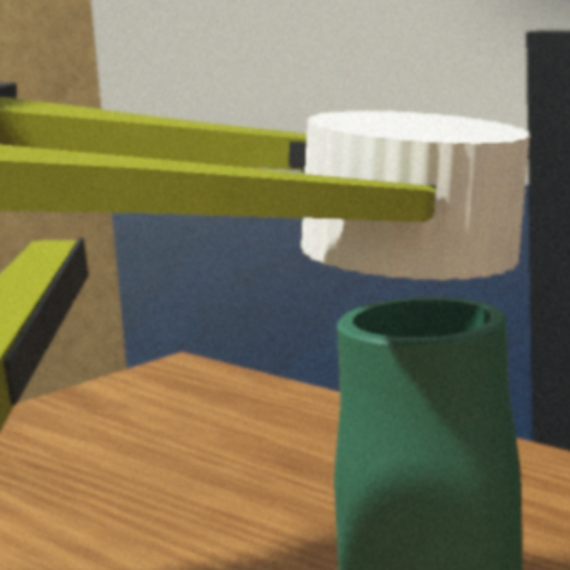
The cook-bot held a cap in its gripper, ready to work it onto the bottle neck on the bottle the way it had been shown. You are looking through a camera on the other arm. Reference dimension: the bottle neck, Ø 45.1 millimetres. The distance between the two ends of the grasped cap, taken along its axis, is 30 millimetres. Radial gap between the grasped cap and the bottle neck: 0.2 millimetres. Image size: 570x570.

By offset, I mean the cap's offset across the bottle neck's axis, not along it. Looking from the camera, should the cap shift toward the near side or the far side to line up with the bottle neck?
Far side
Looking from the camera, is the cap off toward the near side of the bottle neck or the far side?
Near side
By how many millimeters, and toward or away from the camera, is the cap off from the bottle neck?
33 mm toward the camera.
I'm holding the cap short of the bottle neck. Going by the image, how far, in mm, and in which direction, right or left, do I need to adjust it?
2 mm, right
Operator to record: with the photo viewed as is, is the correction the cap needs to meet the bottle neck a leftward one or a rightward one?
Rightward
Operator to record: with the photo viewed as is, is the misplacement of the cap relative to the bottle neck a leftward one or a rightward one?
Leftward
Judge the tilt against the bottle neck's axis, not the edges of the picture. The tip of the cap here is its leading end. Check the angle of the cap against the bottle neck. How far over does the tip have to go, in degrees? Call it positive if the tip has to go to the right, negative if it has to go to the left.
+6°
